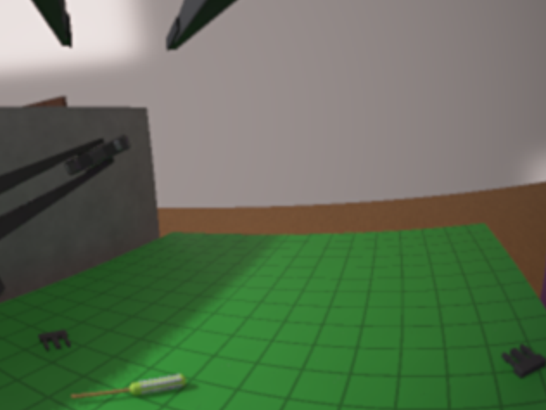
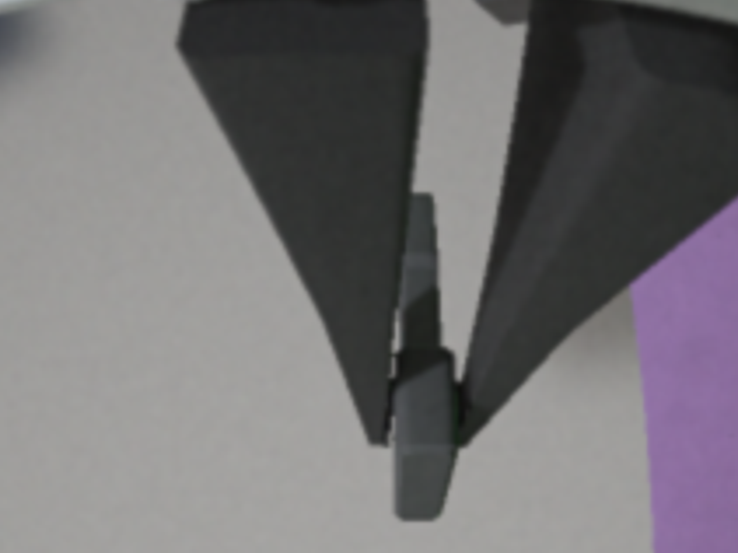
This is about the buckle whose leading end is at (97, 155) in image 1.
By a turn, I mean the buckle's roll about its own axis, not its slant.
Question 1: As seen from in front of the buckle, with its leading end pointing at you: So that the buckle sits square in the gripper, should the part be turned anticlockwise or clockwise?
Anticlockwise
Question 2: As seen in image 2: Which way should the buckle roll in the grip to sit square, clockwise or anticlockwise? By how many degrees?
Clockwise, 2°
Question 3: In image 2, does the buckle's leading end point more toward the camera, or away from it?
Away
